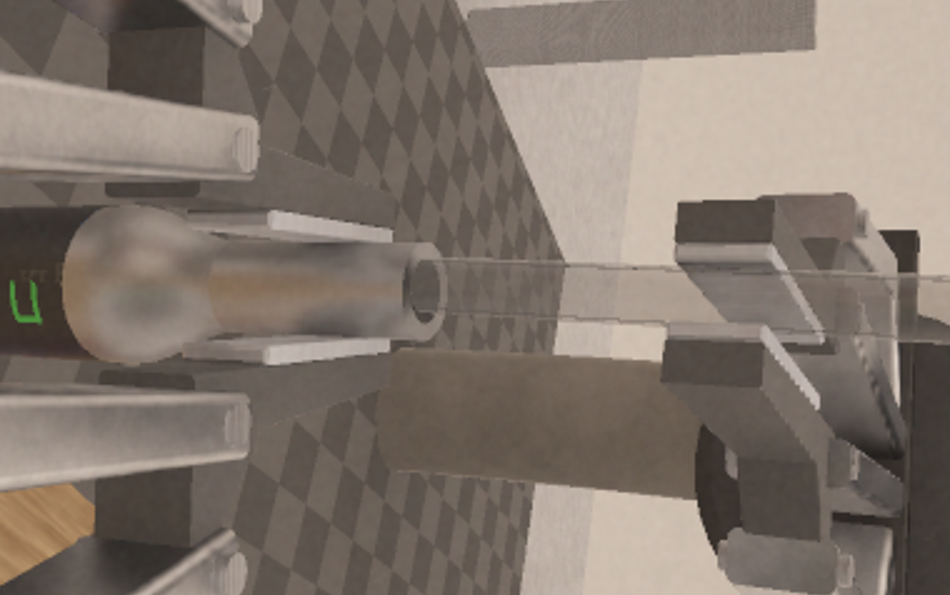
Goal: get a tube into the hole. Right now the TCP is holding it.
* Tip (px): (422, 284)
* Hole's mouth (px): (425, 291)
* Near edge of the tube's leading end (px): (410, 284)
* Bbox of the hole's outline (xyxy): [410, 259, 440, 323]
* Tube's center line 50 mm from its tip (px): (827, 303)
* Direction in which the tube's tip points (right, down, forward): [-0.90, -0.04, 0.44]
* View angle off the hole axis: 63°
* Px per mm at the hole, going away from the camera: 3.4
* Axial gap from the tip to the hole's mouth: 1.3 mm
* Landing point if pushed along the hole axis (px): (413, 284)

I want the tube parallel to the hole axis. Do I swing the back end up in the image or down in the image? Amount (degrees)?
Up, 1°

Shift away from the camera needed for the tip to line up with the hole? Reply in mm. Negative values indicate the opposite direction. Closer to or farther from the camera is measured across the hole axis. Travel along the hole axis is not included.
3.4

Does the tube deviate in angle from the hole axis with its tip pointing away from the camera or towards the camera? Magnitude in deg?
Towards, 1°

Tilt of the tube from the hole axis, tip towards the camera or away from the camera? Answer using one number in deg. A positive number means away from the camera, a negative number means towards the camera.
-1

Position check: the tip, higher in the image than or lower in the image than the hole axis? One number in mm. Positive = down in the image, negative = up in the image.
-0.9

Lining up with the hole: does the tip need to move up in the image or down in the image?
Down
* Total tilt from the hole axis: 2°
